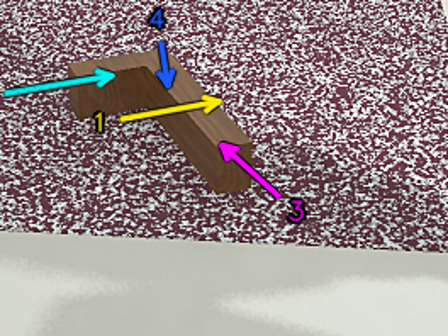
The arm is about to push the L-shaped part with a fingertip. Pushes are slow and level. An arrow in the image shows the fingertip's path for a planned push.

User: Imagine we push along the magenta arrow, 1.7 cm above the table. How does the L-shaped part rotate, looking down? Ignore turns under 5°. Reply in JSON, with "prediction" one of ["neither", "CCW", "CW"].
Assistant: {"prediction": "neither"}
